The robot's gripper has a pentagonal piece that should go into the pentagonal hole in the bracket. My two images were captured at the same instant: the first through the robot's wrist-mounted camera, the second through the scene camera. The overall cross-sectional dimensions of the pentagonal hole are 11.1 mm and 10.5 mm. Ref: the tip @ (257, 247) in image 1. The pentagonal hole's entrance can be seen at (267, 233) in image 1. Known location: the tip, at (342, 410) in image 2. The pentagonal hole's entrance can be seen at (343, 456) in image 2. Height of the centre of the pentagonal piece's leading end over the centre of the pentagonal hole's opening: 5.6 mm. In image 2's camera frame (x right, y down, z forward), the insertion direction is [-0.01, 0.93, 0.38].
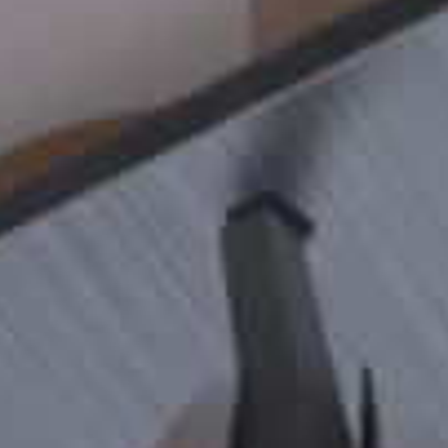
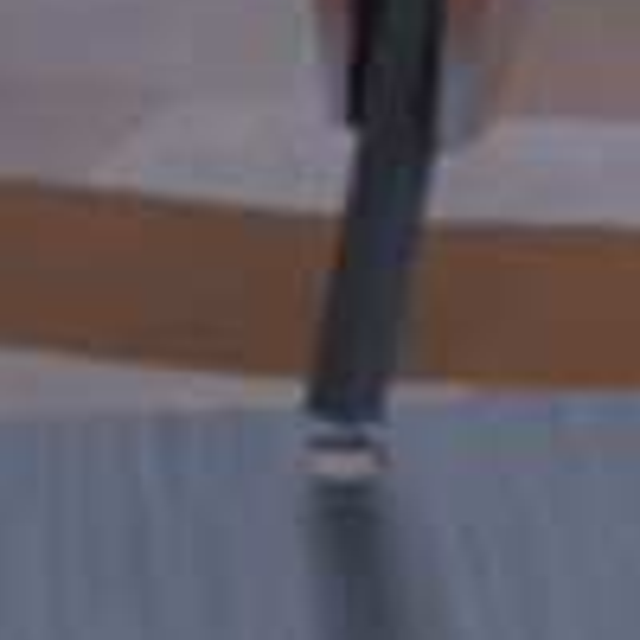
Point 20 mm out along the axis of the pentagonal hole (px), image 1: (254, 322)
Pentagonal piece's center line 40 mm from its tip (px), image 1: (292, 428)
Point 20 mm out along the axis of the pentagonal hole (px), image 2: (343, 310)
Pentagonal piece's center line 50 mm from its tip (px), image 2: (416, 39)
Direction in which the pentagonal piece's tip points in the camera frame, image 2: [-0.19, 0.91, 0.36]
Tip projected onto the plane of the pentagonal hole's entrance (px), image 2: (342, 450)
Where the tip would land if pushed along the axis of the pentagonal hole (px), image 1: (260, 223)

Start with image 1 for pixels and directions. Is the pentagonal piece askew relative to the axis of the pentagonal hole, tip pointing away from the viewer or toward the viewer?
Away

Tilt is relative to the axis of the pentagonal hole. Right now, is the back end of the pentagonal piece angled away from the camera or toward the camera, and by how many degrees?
Toward the camera, 6 degrees
